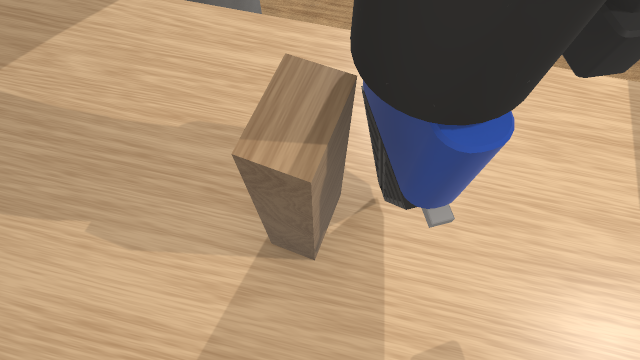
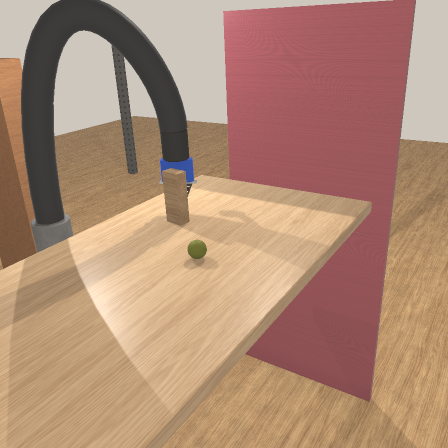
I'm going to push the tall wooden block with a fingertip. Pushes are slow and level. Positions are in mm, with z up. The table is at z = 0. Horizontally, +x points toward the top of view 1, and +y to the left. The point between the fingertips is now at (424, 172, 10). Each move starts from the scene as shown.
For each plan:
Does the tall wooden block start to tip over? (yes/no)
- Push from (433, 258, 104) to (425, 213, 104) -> yes
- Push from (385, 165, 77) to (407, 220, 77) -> yes
